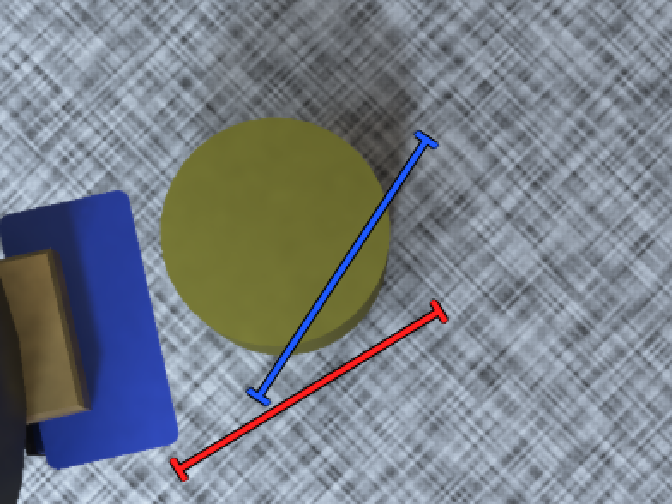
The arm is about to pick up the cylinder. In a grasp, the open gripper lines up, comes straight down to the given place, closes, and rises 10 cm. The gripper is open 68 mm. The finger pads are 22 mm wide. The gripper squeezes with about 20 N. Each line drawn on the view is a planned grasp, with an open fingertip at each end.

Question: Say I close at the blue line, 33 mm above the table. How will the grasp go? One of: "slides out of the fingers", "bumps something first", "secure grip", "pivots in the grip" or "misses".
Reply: secure grip
